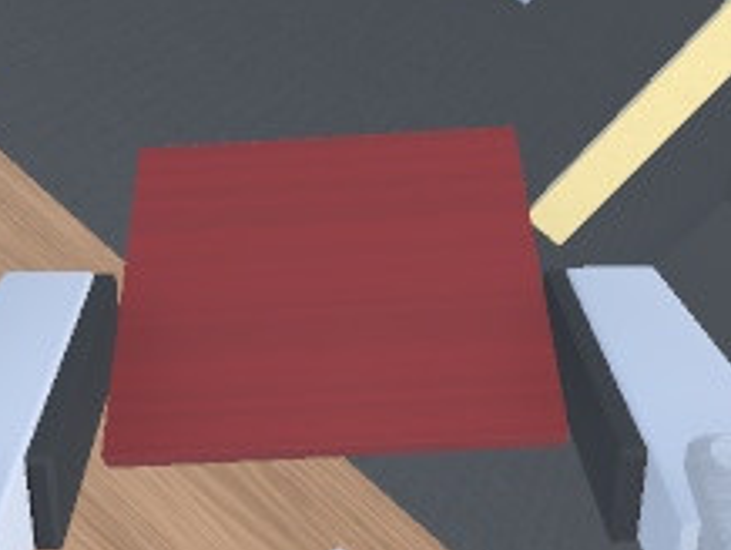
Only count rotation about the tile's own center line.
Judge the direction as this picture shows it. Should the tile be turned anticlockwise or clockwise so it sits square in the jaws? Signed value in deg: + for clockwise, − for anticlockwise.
4
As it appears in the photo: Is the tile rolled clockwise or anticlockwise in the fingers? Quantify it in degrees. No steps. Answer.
anticlockwise, 4 degrees
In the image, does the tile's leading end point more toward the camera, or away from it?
away
